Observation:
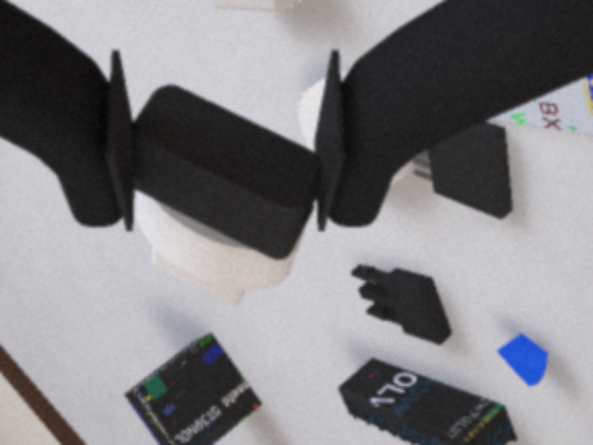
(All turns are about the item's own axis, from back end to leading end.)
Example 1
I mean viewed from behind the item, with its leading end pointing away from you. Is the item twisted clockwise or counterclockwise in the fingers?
clockwise
